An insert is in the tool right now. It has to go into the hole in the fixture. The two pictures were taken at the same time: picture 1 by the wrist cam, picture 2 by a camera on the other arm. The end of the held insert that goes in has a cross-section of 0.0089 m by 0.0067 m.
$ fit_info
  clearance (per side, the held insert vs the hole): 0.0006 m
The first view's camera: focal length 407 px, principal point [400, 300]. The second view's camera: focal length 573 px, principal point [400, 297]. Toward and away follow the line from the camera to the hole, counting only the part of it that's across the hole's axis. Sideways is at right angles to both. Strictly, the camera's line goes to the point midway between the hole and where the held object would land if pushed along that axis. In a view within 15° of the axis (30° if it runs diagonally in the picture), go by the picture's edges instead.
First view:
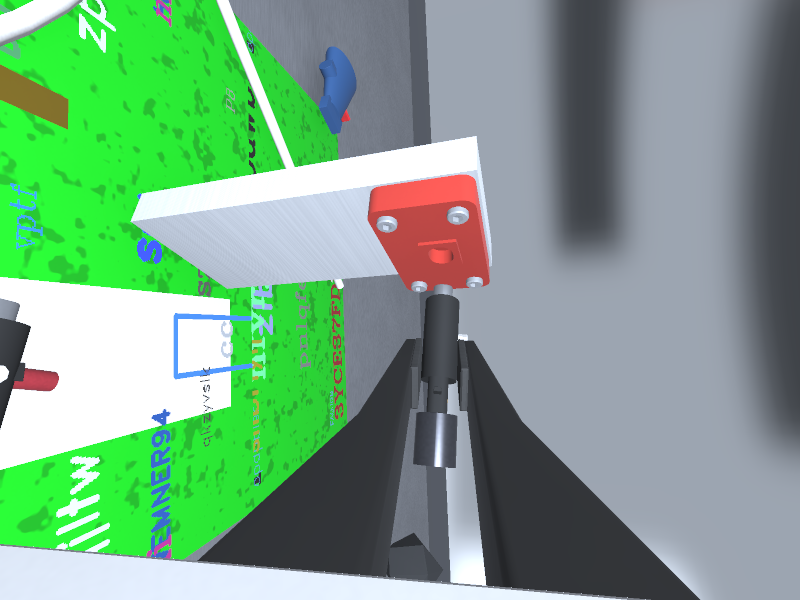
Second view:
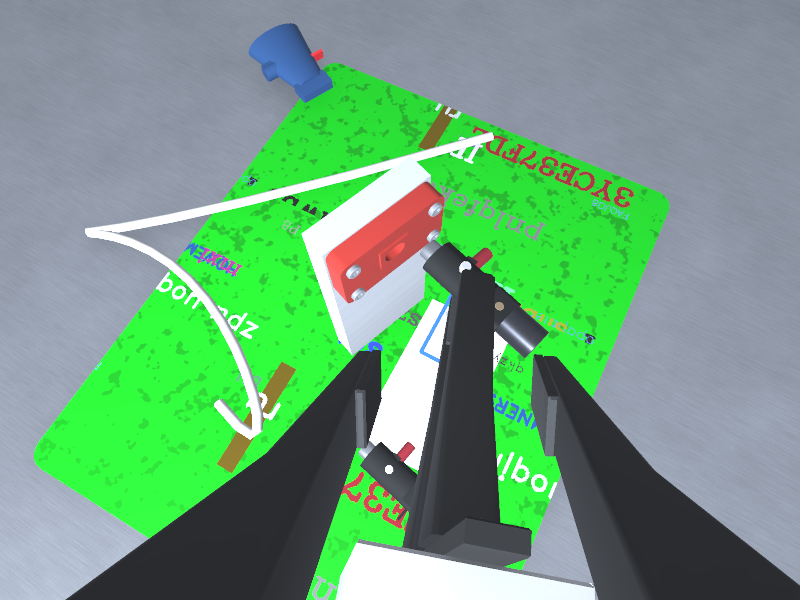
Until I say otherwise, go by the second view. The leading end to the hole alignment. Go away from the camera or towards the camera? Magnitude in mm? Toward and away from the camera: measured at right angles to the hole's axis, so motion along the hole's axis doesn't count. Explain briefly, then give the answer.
The second view: leading end at [427, 247], hole at [395, 251]
The first view: leading end at [443, 288], hole at [441, 255]
Let g be the gap along the axis, d the offset away from the second view's camera, and s the offset to the right in the second view
s ≈ 10.5 mm
In the second view it looks 7.7 mm out along the axis: 0.93 g + 0.37 d - 0.01 s = 7.7
In the first view it looks 0.9 mm across the axis (right is positive): -0.86 d + 0.51 s = 0.9
Solving: g = 6.3 mm, d = 5.2 mm
Answer: 5.2 mm towards
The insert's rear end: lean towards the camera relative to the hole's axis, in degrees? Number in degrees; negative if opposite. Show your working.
If it were straight, the insert would be seen about 70° from end-on
It's seen about 75° from end-on
Its rear end leans 75 - 70 = 5° away from the camera, so its leading end points towards the camera
Answer: -5
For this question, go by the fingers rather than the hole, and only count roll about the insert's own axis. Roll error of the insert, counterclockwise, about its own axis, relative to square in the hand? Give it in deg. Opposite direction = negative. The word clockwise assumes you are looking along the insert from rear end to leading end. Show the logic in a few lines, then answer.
Across its leading end, its midline runs from [420, 252] to [434, 241]
Square in the fingers, that would run from [420, 252] to [434, 241]
So it's rolled about 0°
Answer: 0
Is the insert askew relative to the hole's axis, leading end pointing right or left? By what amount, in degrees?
3° left
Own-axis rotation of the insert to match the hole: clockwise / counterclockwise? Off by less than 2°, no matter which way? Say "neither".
Counterclockwise
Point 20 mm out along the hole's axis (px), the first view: [440, 311]
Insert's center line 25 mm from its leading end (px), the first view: [439, 359]
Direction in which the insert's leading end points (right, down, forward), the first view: [0.08, -0.94, 0.34]
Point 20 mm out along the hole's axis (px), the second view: [428, 286]
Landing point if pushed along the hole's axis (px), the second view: [416, 236]
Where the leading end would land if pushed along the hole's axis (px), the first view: [443, 272]
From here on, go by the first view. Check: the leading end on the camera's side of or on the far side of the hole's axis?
Far side
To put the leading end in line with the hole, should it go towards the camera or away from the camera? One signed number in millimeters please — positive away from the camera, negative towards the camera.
-11.6
